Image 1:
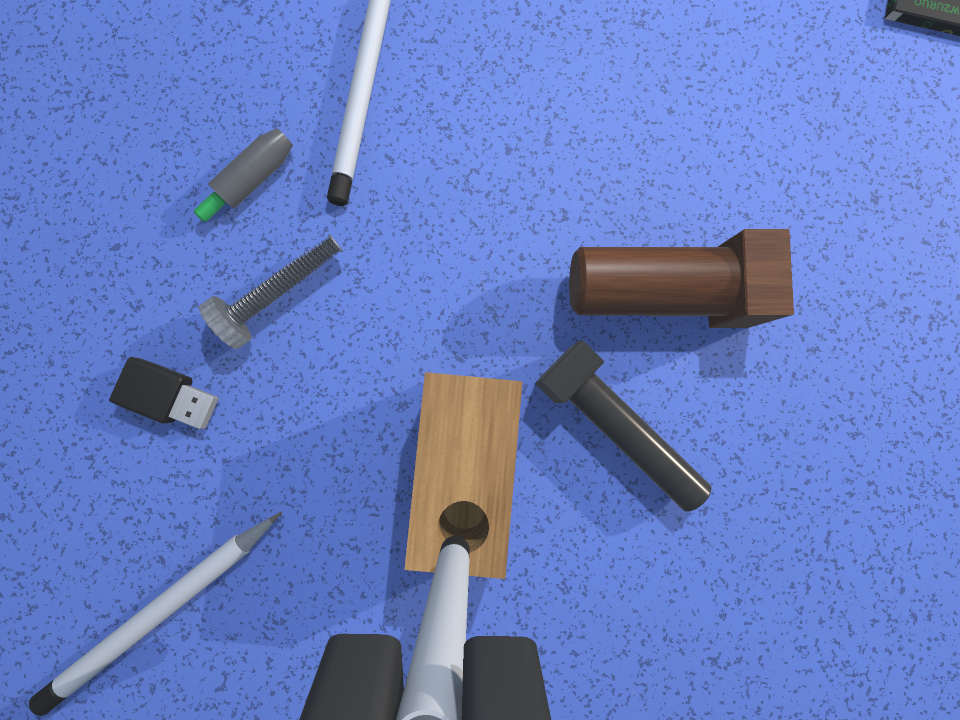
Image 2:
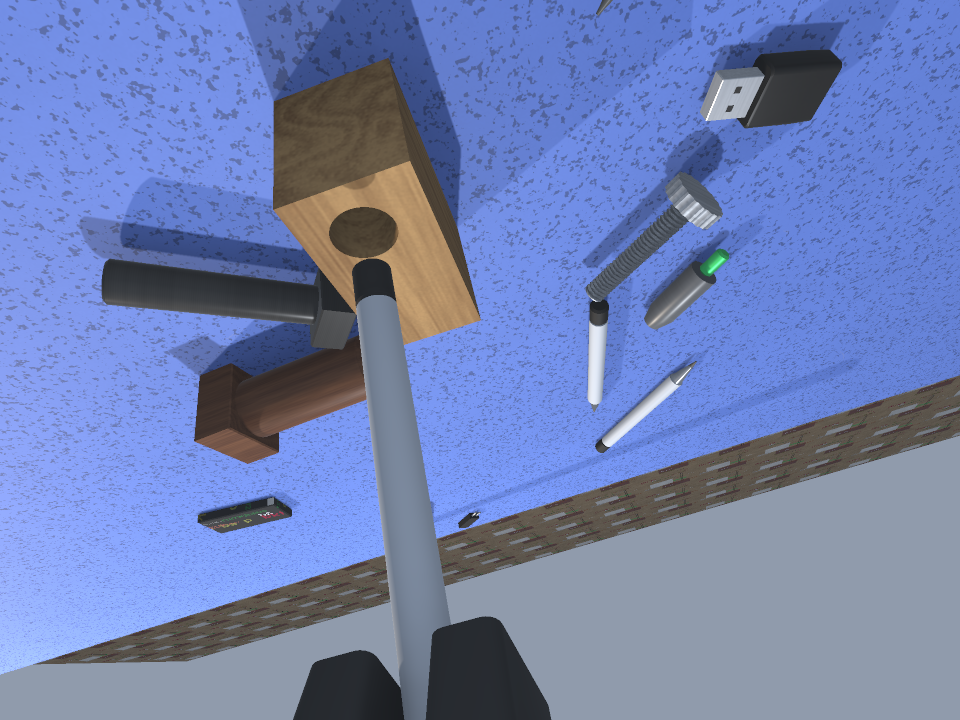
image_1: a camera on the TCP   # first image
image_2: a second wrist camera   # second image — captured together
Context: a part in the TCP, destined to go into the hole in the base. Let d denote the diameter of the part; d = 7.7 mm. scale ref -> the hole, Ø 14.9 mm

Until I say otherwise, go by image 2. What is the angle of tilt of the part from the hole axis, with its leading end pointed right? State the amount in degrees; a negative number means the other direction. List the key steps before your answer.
Leading end at (371, 268)
50 mm back along its center line: (406, 512)
If it were straight, that would be at (402, 512)
The difference has a component of 3.9 px right
At about 6.72 px/mm, that's 3.9 / 6.72 = 0.6 mm
Its back end leans asin(0.6 / 50) = 1° that way, so its leading end points left
Answer: -1
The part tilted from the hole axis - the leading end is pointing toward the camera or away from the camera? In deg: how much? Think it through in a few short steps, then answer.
If it were straight, the part would be seen about 47° from end-on
It's seen about 47° from end-on
Its back end leans 47 - 47 = 0°
Answer: 0°
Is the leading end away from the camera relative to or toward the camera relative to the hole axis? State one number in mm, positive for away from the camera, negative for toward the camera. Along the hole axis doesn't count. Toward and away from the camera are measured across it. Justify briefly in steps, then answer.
Image 2: leading end at (371, 268), hole at (364, 233)
Image 1: leading end at (455, 549), hole at (463, 527)
Let g be the gap along the axis, d the offset away from image 2's camera, and s the offset to the right in image 2
s ≈ 0.5 mm
In image 2 it looks 6.8 mm out along the axis: 0.69 g + 0.73 d = 6.8
In image 1 it looks 5.9 mm out along the axis: 0.21 g - 0.91 d - 0.35 s = 5.9
Solving: g = 13.6 mm, d = -3.5 mm
Answer: -3.5
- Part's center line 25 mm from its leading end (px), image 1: (450, 578)
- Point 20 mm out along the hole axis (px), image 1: (462, 544)
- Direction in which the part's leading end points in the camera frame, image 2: [-0.21, -0.83, 0.52]
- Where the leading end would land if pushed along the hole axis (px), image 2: (365, 221)
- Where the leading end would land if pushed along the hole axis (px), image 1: (456, 537)
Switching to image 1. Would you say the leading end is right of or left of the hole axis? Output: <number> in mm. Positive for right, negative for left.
-1.9
